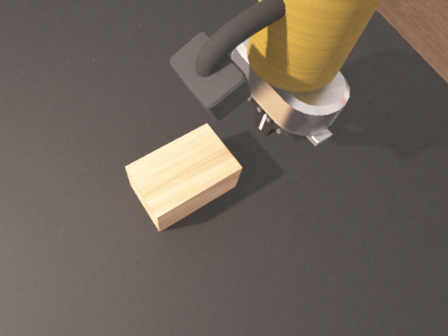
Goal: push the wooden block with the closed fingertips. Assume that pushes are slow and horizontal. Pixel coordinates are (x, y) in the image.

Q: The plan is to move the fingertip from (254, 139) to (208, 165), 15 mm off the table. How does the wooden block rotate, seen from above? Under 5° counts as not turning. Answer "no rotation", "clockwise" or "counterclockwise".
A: no rotation
